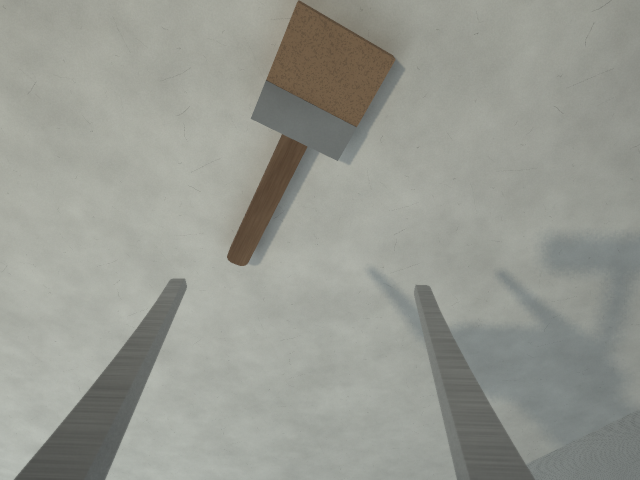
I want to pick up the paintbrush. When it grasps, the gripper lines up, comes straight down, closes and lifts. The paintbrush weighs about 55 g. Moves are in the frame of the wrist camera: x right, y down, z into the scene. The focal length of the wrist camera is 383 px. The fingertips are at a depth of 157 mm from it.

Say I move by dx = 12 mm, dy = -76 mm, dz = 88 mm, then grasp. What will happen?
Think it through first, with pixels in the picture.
Open fingertips: [252, 148] and [399, 152]
Their height above the table: 22 mm
Way in: clear.
Between the pads: nothing. They close 9 mm short of it.
Answer: The fingers miss it, and close on air.

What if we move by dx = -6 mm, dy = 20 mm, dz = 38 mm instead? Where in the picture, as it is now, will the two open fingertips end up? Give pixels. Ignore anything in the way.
[200, 314] and [384, 319]

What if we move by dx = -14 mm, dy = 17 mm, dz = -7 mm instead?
[143, 328] and [383, 334]
